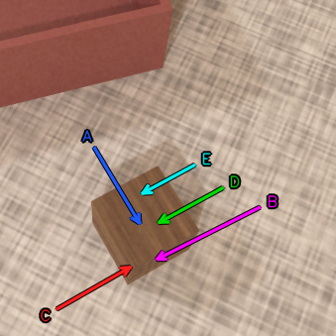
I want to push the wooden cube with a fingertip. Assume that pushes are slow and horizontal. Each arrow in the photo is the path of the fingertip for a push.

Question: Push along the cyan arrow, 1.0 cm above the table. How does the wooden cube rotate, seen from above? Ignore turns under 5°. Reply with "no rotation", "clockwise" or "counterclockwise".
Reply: counterclockwise

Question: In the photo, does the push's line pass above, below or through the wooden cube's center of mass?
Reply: Above it

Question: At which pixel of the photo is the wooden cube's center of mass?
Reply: (142, 226)

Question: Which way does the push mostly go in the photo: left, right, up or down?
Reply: left

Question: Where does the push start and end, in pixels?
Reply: From (194, 165) to (142, 193)
